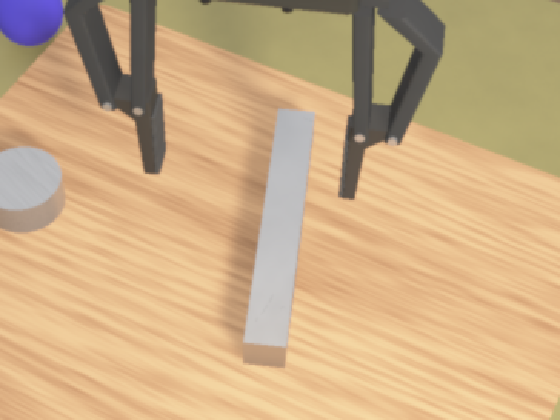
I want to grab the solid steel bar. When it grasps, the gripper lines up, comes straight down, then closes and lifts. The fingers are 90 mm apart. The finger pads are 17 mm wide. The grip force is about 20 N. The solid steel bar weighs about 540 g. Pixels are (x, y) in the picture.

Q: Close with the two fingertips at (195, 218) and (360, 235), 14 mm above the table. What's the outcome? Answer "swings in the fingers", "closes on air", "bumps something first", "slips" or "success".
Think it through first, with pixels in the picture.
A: Way in: clear.
The fingers overlap it by 6 mm from their tips.
Width at the pads: 20 mm
Once gripped, the pads press on it head-on.
Weight: about 540 g
Center of mass: (281, 230), 1 mm horizontally from the middle of where it's gripped
The pads can hold that.
Answer: success
